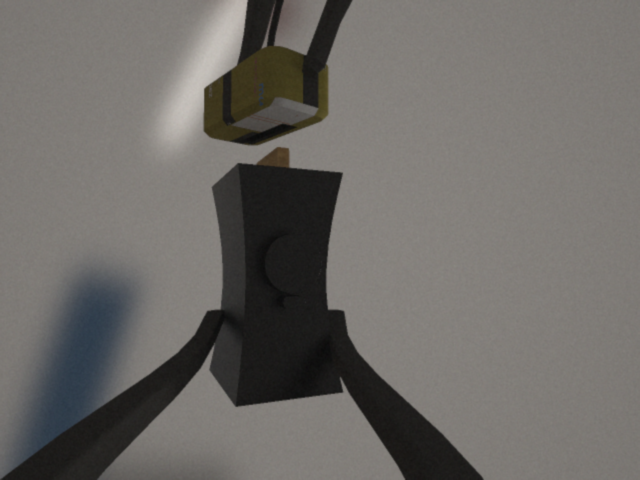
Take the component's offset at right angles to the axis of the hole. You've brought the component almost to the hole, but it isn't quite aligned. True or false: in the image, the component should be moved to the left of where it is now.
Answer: True
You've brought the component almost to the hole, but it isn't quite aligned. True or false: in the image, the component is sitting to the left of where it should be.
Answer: False
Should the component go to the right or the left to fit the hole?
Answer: It should go to the left.
